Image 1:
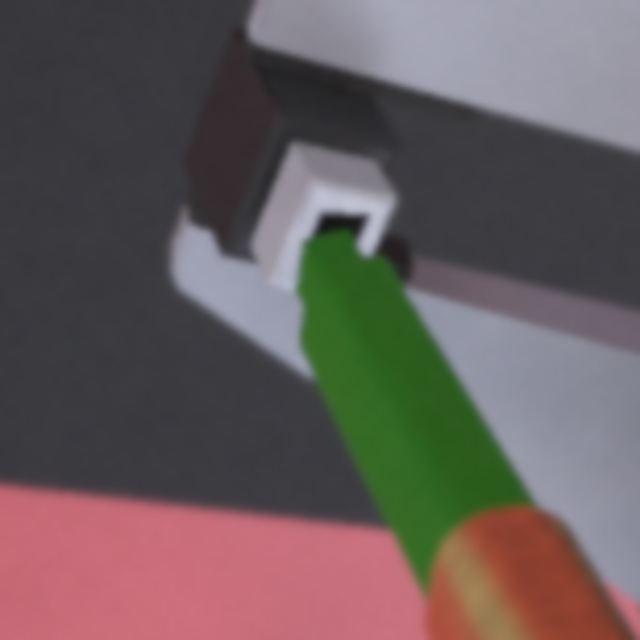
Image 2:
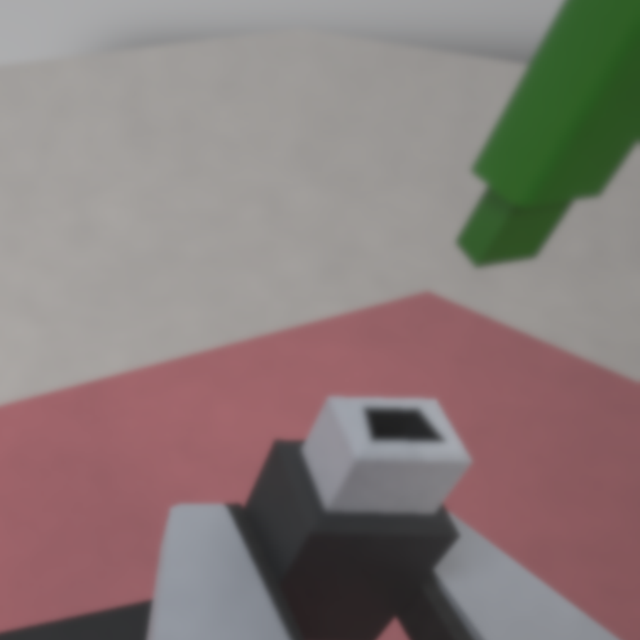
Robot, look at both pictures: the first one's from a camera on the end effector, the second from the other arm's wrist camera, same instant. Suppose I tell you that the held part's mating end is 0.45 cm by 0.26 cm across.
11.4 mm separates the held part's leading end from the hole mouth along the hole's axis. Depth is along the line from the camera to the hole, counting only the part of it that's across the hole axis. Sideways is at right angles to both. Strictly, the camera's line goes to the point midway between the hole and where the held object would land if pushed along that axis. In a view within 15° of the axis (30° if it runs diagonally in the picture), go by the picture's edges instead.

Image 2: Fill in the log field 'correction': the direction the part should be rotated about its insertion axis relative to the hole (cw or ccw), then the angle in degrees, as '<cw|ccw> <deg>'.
cw 15

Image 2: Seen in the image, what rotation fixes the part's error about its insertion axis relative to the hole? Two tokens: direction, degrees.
clockwise 15

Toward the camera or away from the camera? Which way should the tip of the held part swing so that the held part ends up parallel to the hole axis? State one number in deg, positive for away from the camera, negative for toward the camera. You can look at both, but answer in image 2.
-1

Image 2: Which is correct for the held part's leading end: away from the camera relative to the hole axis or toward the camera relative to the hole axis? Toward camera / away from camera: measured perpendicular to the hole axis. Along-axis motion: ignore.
Away

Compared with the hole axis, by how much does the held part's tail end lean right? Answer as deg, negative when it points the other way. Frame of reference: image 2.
+1
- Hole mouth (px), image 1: (332, 244)
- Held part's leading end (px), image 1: (320, 263)
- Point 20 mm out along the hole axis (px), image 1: (411, 397)
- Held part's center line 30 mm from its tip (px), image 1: (479, 551)
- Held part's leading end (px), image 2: (490, 251)
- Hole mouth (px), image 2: (399, 424)
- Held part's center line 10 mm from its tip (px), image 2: (581, 107)
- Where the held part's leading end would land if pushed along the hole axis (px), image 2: (416, 377)
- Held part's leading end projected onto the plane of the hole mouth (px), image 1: (281, 185)

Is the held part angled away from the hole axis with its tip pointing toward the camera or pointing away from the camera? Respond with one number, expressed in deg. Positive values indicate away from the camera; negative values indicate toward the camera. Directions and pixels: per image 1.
-1

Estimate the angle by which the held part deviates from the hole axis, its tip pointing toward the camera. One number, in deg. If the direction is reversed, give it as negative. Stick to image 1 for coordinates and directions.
+1
